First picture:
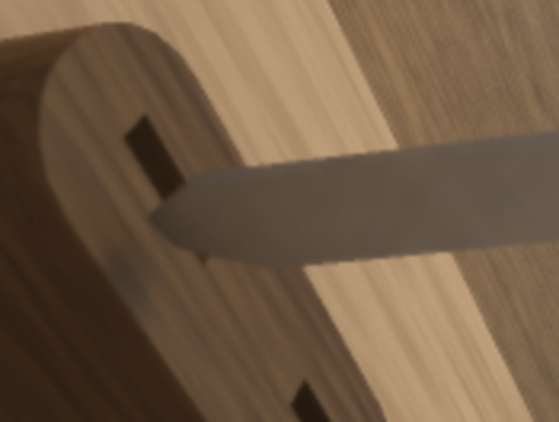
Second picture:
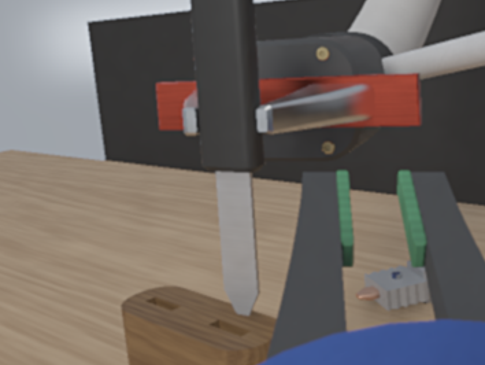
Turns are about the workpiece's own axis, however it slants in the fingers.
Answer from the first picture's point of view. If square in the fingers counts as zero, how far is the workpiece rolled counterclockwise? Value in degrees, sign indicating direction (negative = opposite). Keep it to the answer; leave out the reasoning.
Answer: -10
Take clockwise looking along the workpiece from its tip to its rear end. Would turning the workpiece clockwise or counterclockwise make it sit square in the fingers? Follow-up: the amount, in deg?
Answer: 10° clockwise
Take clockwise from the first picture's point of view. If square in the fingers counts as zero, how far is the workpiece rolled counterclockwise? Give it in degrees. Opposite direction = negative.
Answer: -10
